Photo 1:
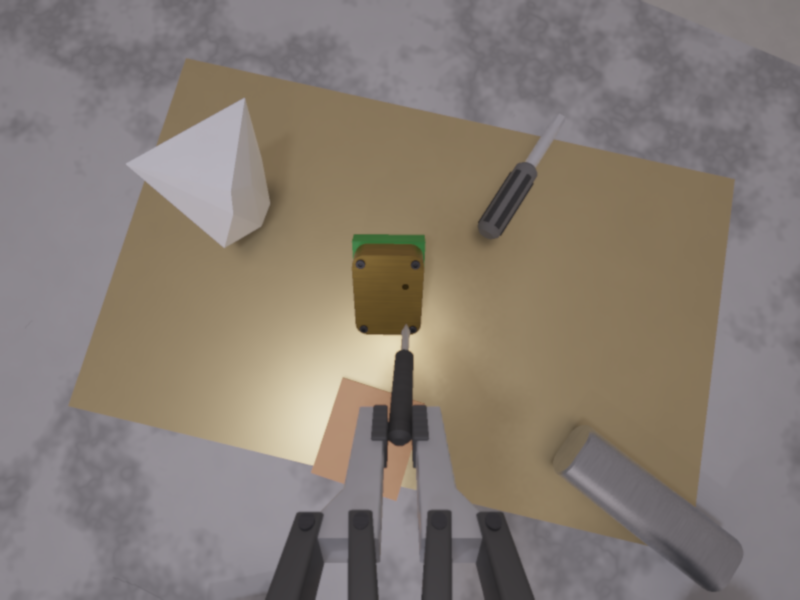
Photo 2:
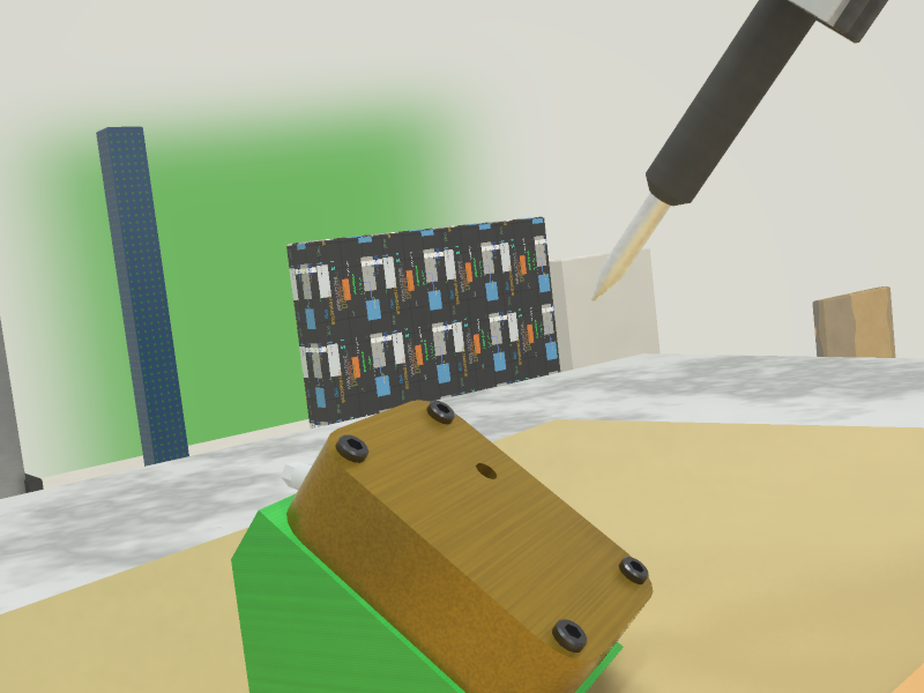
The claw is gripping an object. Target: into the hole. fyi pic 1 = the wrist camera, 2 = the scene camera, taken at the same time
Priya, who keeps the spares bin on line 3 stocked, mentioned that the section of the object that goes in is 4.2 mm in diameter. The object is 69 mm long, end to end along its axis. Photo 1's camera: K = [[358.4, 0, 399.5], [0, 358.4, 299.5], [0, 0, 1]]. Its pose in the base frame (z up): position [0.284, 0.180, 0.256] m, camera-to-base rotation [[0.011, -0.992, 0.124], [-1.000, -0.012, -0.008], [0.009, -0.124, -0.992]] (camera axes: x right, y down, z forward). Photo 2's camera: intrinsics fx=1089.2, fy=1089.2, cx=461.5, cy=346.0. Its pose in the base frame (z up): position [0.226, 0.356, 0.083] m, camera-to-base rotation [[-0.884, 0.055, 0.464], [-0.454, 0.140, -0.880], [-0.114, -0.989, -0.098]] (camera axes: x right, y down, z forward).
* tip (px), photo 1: (406, 324)
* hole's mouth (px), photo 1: (405, 286)
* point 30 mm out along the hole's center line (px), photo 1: (406, 315)
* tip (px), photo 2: (592, 300)
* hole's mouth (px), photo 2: (486, 471)
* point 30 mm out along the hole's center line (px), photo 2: (568, 345)
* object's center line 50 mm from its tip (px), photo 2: (760, 49)
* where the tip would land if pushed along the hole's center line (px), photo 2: (483, 468)
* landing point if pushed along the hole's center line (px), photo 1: (405, 285)
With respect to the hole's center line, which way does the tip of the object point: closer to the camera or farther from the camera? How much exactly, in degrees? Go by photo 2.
farther, 3°
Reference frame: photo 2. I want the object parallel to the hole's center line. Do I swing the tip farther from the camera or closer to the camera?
closer
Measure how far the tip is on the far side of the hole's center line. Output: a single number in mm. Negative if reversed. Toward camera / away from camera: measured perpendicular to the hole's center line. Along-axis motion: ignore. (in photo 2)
0
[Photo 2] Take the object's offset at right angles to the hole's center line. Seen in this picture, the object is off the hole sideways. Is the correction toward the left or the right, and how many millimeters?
Toward the right, 1 mm
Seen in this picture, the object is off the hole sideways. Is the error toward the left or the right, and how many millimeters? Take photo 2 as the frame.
Toward the left, 1 mm
